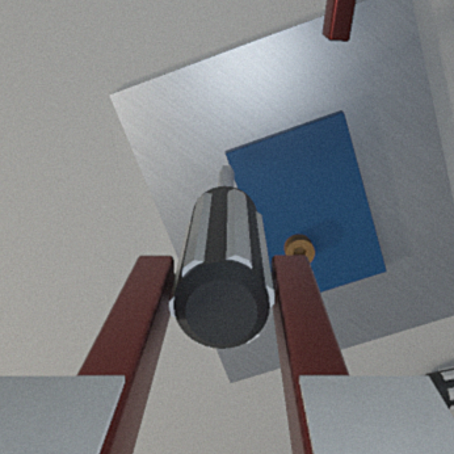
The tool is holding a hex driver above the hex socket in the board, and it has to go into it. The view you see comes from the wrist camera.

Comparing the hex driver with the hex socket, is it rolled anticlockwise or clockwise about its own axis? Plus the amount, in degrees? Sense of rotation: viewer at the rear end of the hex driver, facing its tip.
19 degrees clockwise
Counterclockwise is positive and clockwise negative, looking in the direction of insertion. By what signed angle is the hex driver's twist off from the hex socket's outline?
-19°
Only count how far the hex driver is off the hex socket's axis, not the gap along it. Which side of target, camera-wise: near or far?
Near.
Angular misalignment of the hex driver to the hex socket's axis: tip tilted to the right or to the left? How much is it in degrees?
0 degrees
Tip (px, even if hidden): (226, 171)
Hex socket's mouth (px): (300, 253)
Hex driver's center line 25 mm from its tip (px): (226, 185)
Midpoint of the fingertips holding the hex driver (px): (223, 277)
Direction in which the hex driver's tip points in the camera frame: [-0.01, -0.38, 0.93]
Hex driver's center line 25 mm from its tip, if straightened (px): (226, 186)
